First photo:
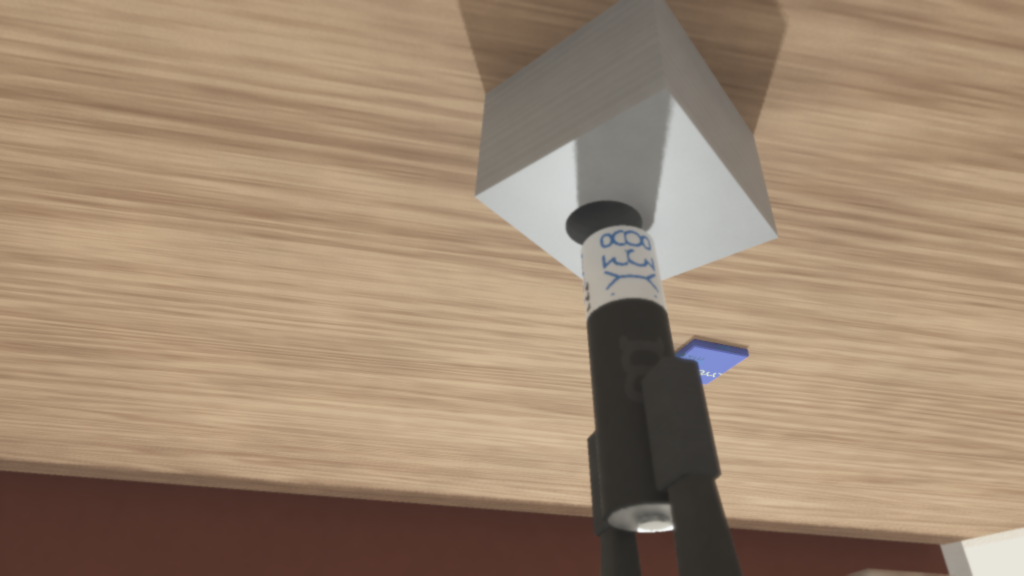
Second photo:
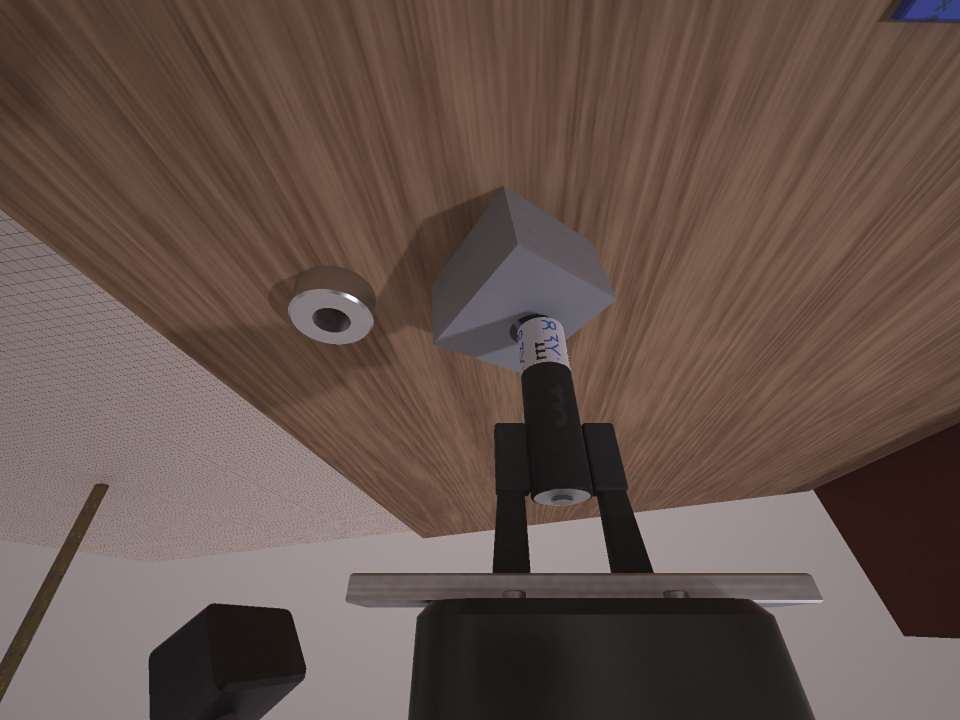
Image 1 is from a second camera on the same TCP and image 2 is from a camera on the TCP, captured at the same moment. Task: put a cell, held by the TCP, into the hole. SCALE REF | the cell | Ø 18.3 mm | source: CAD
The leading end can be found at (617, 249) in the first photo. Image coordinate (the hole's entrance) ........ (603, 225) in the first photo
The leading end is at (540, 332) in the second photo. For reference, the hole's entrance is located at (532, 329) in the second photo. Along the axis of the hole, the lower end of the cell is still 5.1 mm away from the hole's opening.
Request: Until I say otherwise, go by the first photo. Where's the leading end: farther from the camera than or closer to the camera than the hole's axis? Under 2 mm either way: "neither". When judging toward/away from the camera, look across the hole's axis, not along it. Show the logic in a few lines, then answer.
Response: The first photo: leading end at (617, 249), hole at (603, 225)
The second photo: leading end at (540, 332), hole at (532, 329)
Let g be the gap along the axis, d the offset away from the first photo's camera, and s the offset to the right in the first photo
s ≈ 3.1 mm
In the first photo it looks 6.1 mm out along the axis: 0.78 g + 0.62 d - 0.01 s = 6.1
In the second photo it looks 2.9 mm across the axis (right is positive): 0.98 d - 0.18 s = 2.9
Solving: g = 5.1 mm, d = 3.5 mm
Final answer: farther
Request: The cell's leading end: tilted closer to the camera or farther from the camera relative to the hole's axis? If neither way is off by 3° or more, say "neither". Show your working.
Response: Leading end at (617, 249)
50 mm back along its center line: (642, 440)
If it were straight, that would be at (629, 448)
The difference has a component of 6.1 px closer to the camera
At about 1.59 px/mm, that's 6.1 / 1.59 = 3.8 mm
Its tail end leans asin(3.8 / 50) = 4° that way, so its leading end points farther from the camera
Final answer: farther
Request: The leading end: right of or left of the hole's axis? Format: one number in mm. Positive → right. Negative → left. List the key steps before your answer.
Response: Leading end at (617, 249), hole at (603, 225)
Gap along the axis ≈ 5.1 mm
Pushed straight in, it lands at (616, 233)
Its miss has a component of 12.3 px right
Scale that way ≈ 4.04 px/mm
Offset = 12.3 / 4.04 = 3.0 mm
Final answer: 3.0
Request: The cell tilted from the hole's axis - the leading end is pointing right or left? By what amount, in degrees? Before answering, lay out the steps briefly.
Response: Leading end at (617, 249)
50 mm back along its center line: (642, 440)
If it were straight, that would be at (629, 448)
The difference has a component of 13.4 px right
At about 5.08 px/mm, that's 13.4 / 5.08 = 2.6 mm
Its tail end leans asin(2.6 / 50) = 3° that way, so its leading end points left
Final answer: left, 3°
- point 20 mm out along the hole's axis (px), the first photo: (606, 293)
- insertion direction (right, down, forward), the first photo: [0.04, -0.85, 0.53]
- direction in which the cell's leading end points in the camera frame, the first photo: [0.00, -0.80, 0.60]
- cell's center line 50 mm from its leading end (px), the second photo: (555, 449)
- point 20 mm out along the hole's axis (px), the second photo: (541, 368)
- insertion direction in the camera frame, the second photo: [-0.09, -0.80, 0.59]
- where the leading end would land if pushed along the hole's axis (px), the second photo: (537, 322)
